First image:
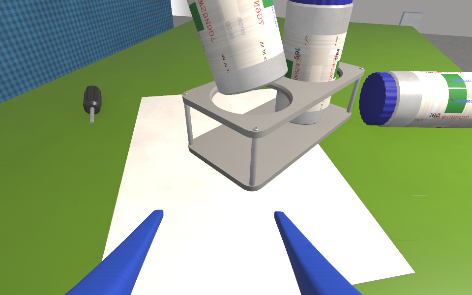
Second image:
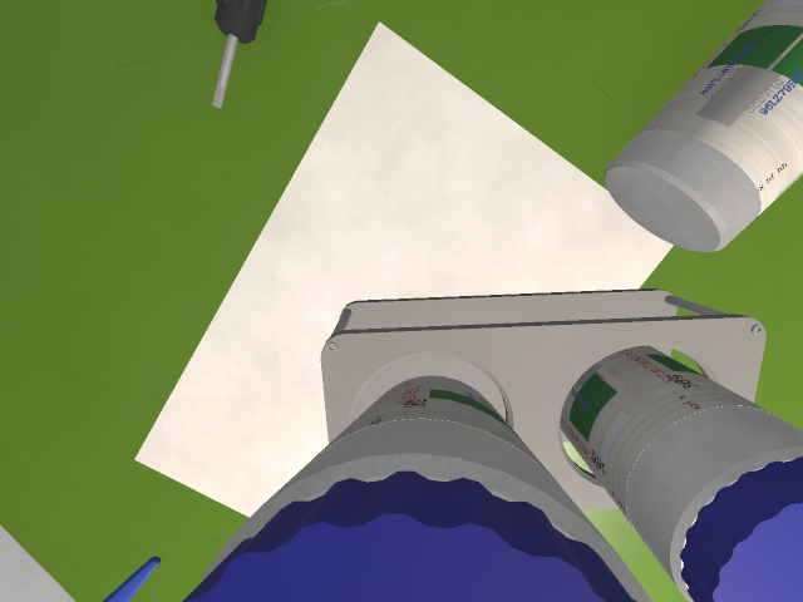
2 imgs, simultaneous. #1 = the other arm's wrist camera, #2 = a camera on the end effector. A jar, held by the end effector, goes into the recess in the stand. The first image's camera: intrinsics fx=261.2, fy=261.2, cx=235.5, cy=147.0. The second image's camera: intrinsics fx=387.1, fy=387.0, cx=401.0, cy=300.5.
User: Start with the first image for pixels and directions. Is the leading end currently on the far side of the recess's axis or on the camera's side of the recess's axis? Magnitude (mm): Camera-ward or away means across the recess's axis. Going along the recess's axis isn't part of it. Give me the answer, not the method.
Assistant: Camera's side, 1.2 mm
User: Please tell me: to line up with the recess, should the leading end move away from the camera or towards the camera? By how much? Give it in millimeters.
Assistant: Away, 1.2 mm
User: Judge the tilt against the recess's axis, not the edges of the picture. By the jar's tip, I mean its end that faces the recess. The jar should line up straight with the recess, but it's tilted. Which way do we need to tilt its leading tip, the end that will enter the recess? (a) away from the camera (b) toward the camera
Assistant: a
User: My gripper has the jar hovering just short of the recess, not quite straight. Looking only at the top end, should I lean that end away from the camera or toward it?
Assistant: Toward the camera.
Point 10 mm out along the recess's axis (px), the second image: (433, 442)
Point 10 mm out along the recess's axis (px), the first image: (251, 84)
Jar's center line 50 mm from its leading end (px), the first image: (235, 22)
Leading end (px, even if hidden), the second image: (433, 449)
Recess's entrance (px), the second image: (431, 429)
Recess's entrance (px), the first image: (250, 94)
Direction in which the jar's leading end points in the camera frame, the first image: [0.30, 0.86, 0.42]
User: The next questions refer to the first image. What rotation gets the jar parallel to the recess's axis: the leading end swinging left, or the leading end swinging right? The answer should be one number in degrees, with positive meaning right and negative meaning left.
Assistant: -19
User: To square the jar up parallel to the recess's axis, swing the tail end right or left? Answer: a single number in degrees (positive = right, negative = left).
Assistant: +19
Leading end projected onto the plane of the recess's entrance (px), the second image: (430, 432)
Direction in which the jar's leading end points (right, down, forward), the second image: [0.10, 0.11, 0.99]
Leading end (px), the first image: (252, 81)
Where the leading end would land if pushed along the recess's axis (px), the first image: (252, 95)
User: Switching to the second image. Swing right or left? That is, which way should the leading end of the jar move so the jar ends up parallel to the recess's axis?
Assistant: Left
